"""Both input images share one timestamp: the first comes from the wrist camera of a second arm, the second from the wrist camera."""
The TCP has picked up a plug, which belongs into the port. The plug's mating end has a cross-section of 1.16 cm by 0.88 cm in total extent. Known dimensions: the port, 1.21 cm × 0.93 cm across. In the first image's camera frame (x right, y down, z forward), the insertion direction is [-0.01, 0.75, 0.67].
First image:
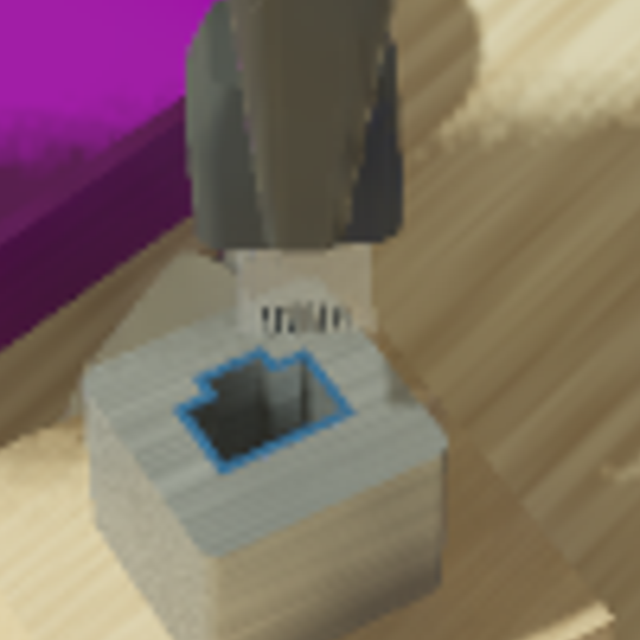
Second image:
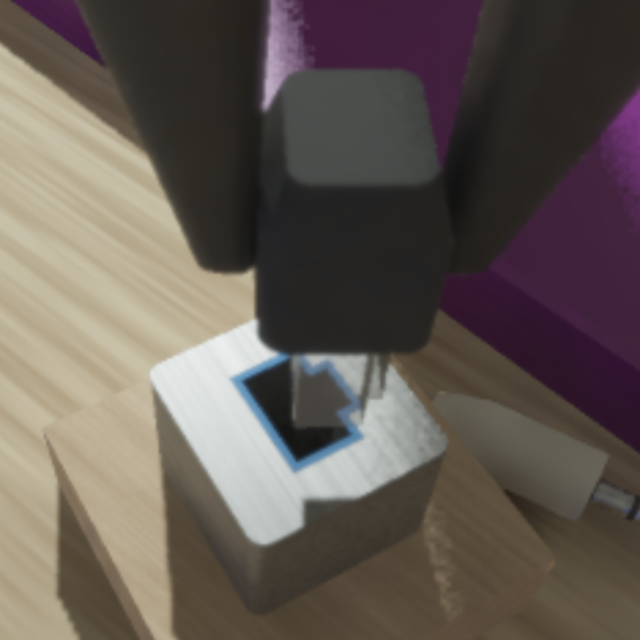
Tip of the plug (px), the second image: (323, 379)
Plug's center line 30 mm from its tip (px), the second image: (353, 151)
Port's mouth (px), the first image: (264, 410)

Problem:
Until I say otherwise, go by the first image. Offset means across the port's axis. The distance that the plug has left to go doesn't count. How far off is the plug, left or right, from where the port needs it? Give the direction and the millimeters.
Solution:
3.9 mm right
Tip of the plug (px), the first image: (306, 308)
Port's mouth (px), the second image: (295, 407)
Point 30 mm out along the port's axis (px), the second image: (312, 225)
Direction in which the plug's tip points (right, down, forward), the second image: [0.01, 0.61, 0.79]
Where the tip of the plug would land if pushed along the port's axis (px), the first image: (306, 392)
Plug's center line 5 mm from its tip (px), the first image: (304, 269)

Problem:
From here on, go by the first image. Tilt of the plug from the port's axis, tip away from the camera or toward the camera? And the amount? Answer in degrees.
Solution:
Toward, 0.5°

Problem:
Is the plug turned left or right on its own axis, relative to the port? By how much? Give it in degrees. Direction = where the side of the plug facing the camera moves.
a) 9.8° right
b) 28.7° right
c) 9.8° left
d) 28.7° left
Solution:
d

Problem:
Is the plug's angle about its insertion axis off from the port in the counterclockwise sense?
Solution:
No.
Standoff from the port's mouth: 11.4 mm

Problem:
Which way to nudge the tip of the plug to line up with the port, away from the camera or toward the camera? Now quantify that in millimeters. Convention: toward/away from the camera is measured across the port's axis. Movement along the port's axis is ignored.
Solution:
Toward, 2.1 mm

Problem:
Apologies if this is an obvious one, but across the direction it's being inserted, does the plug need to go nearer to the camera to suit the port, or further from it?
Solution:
nearer
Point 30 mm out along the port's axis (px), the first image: (261, 178)
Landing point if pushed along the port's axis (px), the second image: (316, 437)

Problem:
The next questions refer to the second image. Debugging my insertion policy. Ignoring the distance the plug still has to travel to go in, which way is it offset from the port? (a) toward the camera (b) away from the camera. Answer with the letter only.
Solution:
a
